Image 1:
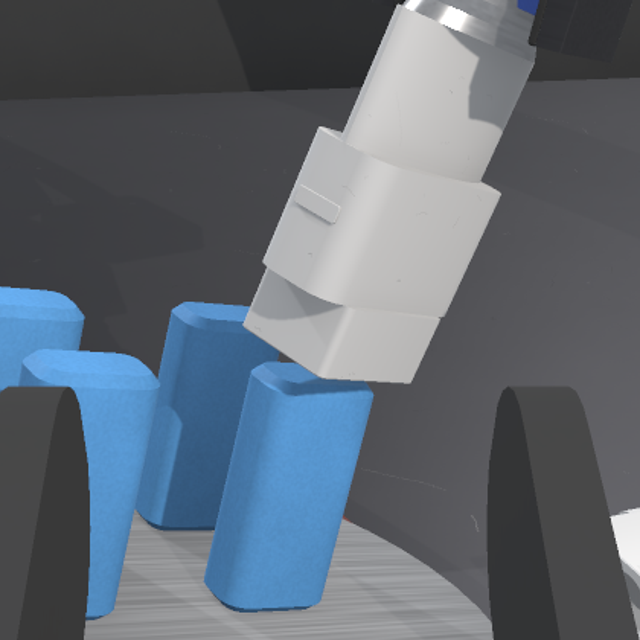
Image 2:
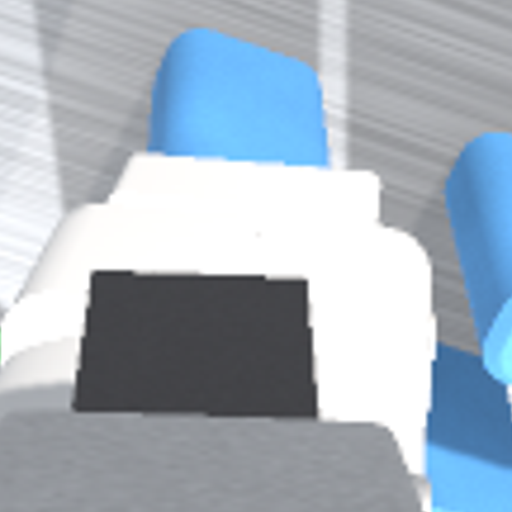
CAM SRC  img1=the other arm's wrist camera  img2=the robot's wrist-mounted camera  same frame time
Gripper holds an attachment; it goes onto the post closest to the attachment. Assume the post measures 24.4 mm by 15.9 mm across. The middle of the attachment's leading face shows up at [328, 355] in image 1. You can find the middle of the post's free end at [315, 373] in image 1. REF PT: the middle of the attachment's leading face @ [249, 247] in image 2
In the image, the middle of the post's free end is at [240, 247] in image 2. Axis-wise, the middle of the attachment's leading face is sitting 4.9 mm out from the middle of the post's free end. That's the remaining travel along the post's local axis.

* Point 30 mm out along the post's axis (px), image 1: [350, 227]
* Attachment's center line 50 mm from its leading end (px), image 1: [434, 115]
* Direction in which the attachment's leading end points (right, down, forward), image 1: [-0.39, 0.87, 0.30]
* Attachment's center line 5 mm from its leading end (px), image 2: [244, 262]
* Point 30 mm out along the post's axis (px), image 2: [242, 376]
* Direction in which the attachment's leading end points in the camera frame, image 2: [0.13, -0.36, 0.92]
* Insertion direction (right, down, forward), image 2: [0.01, -0.48, 0.88]
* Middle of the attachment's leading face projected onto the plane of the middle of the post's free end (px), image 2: [248, 228]
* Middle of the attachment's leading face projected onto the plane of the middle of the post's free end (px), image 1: [322, 379]

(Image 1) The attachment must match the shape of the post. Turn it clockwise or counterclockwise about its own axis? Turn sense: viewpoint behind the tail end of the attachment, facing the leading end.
Clockwise

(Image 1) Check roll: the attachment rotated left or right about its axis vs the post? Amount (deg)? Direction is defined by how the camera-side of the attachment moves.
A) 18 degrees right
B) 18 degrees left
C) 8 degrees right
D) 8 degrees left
A

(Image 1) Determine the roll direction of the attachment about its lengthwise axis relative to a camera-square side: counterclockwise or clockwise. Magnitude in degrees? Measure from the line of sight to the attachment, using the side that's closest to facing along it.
Clockwise, 34 degrees

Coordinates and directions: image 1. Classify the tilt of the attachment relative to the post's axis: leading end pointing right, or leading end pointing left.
Left

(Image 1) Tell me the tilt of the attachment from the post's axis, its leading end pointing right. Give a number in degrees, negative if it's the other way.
-10

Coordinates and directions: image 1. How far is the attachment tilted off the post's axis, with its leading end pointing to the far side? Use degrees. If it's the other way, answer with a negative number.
-1

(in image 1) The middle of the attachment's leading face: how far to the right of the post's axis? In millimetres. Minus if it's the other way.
+1.6

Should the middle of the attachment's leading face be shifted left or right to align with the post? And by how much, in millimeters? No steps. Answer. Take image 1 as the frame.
Left, 1.6 mm

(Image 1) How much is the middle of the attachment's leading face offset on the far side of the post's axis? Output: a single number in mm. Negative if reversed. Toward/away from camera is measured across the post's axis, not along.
-2.4

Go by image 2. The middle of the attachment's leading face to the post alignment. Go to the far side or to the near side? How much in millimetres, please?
Far side, 2.7 mm

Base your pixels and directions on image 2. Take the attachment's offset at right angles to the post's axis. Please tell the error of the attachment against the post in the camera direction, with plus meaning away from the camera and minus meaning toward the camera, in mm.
-2.7 mm
